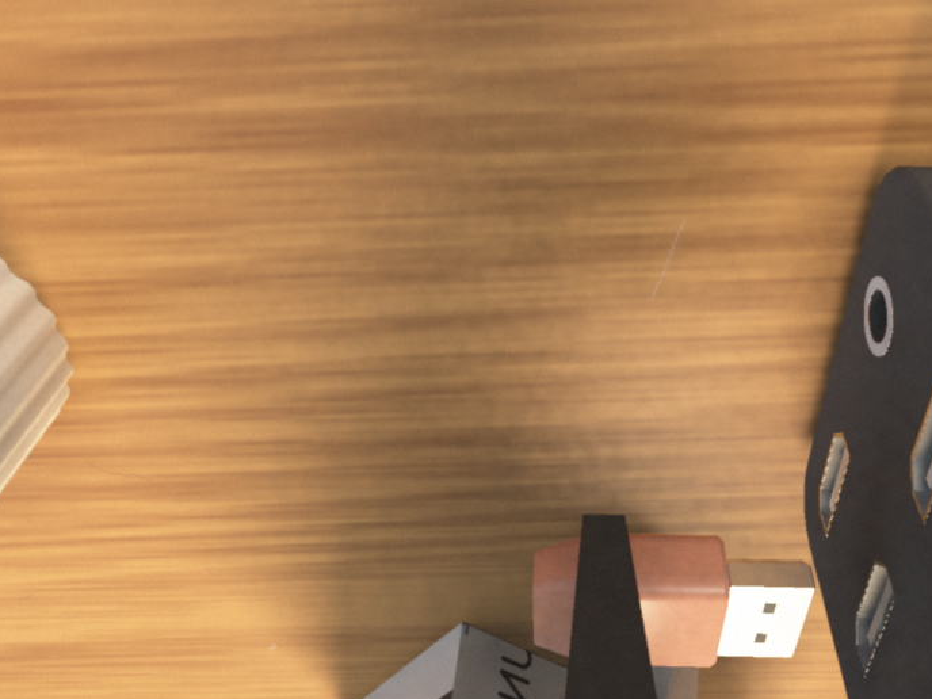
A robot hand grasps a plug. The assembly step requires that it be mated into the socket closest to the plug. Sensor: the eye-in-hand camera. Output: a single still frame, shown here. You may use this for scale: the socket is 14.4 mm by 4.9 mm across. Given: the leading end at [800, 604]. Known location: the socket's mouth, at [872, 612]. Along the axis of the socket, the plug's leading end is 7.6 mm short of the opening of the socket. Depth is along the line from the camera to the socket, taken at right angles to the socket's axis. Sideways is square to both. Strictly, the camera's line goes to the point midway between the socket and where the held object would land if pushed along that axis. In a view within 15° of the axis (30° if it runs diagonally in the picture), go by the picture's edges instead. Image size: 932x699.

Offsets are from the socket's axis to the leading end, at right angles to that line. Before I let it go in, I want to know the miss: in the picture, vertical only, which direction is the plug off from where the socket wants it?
Up
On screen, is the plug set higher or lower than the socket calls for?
higher
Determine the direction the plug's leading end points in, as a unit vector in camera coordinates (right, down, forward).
[1.00, 0.02, 0.00]
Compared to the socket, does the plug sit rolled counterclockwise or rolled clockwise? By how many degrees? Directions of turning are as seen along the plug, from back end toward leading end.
clockwise, 3°
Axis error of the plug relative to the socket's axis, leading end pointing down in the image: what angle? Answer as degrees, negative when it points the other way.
0
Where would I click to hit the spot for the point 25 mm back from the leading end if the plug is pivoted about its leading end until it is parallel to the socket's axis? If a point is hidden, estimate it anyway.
[572, 599]
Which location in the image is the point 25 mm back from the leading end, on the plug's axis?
[572, 599]
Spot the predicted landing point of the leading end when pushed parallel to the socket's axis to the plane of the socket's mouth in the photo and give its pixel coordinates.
[870, 606]
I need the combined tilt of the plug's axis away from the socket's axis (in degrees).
0°
